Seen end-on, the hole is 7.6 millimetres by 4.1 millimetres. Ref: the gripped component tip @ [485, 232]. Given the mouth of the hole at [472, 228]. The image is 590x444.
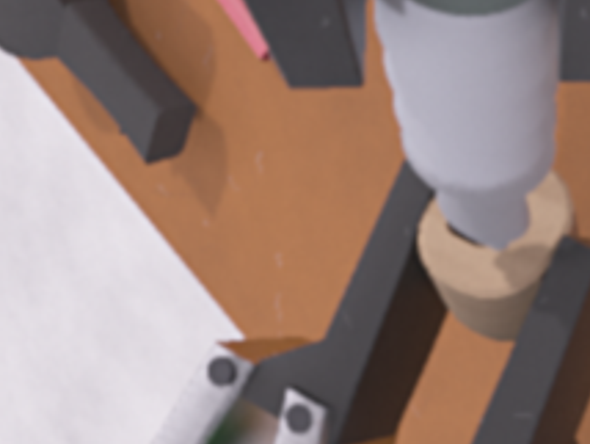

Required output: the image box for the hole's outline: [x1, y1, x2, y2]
[445, 208, 498, 247]
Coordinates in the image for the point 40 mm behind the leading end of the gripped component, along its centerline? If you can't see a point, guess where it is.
[470, 46]
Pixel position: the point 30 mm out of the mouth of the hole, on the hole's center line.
[416, 91]
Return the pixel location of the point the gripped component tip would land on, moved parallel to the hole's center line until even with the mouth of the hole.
[496, 259]
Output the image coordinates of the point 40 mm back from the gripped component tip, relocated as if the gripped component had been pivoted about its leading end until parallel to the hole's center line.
[402, 16]
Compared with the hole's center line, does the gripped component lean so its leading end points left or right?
left
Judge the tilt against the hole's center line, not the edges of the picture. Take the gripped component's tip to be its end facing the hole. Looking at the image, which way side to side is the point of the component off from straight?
Left
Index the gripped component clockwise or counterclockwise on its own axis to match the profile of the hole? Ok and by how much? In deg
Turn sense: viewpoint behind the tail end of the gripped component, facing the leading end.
clockwise, 2°
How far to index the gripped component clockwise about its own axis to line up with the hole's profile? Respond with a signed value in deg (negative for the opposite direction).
2
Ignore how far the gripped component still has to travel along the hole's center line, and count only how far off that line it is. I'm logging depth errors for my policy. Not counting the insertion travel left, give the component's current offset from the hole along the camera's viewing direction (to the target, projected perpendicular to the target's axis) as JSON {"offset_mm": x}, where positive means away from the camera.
{"offset_mm": -5.6}
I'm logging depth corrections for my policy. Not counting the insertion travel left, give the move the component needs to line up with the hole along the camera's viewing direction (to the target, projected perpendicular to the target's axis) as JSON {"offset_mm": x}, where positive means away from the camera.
{"offset_mm": 5.6}
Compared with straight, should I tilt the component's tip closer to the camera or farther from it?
Closer to the camera.
